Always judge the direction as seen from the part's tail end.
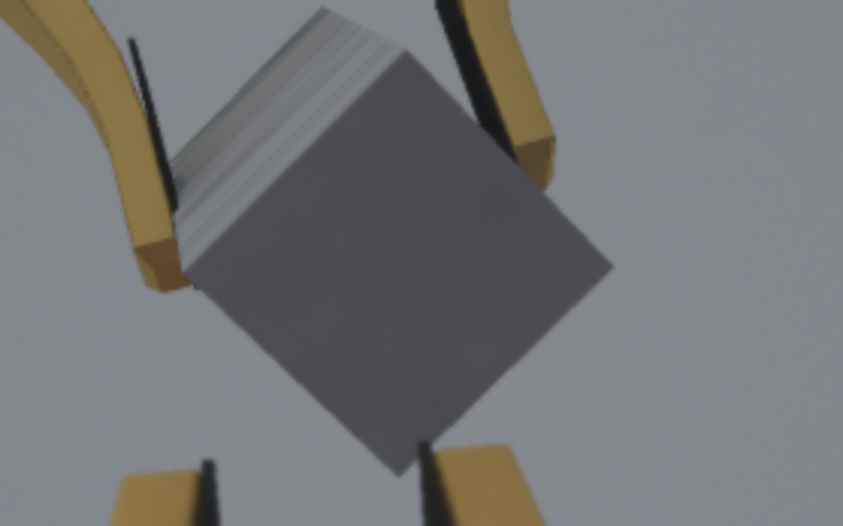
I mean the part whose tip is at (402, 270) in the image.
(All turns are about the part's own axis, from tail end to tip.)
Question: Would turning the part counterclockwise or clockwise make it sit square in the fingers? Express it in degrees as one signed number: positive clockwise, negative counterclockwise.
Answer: -30
